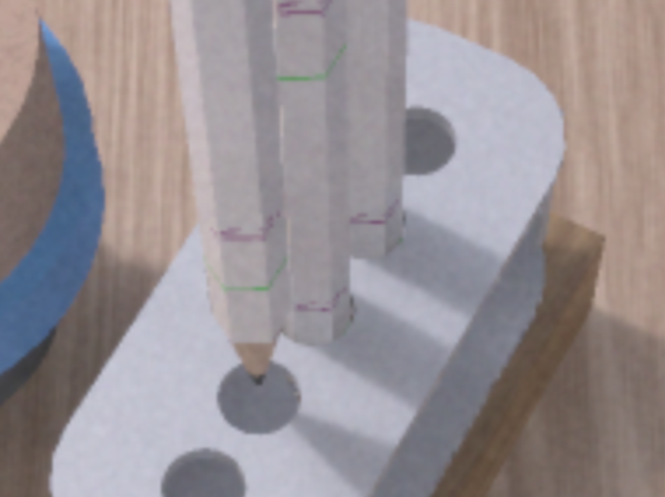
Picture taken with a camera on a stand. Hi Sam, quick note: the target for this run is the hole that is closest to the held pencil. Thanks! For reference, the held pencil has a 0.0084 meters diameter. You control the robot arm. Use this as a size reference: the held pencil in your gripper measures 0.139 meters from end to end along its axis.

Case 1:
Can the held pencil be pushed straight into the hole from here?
Yes. It's lined up and straight, so slide it straight in.
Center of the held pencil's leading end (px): x=258, y=382
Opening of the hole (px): x=259, y=396
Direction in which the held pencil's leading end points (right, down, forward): [0.03, 0.36, 0.93]
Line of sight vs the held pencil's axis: 27 degrees
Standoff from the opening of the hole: 3.5 mm
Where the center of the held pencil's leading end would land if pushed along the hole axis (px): x=259, y=396
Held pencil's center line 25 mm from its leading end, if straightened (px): x=247, y=268
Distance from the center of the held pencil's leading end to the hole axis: 0.1 mm
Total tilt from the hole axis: 0 degrees
